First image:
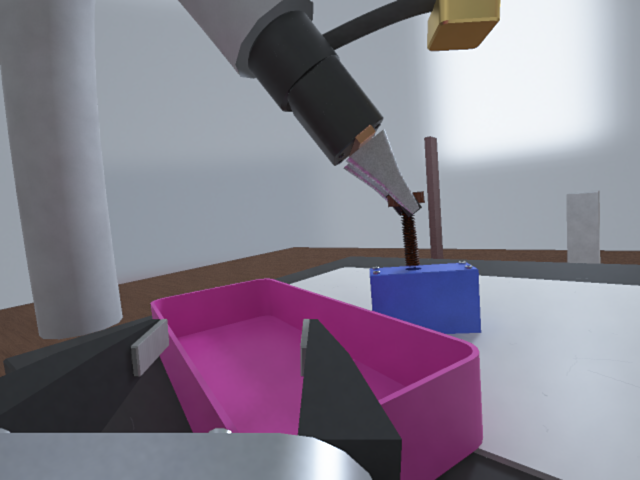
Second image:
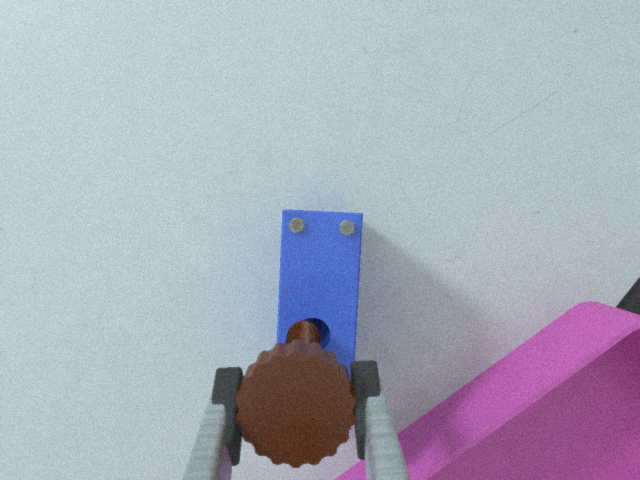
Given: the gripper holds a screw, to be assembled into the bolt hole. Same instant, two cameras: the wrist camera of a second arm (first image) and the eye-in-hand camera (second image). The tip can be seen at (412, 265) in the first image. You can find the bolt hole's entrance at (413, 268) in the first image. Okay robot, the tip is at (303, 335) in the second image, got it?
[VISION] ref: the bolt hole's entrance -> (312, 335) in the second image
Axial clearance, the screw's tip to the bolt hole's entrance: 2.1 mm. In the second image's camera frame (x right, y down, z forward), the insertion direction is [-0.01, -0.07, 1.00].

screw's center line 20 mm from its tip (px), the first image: (410, 241)
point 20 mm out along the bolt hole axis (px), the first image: (411, 244)
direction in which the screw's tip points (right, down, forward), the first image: [0.13, 0.99, 0.08]
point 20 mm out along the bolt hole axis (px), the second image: (312, 351)
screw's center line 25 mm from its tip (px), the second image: (300, 360)
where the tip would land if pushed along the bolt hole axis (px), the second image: (303, 334)
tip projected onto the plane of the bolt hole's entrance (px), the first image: (413, 268)
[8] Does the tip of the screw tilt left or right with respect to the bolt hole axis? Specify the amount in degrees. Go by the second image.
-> 1° right
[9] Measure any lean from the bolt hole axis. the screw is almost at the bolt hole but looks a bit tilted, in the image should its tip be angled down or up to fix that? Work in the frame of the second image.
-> its tip should be angled down.
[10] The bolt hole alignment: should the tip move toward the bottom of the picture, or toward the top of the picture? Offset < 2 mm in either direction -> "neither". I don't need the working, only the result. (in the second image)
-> neither
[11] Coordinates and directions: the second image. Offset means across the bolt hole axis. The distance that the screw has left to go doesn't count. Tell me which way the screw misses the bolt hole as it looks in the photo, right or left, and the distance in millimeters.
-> Left, 3.4 millimeters
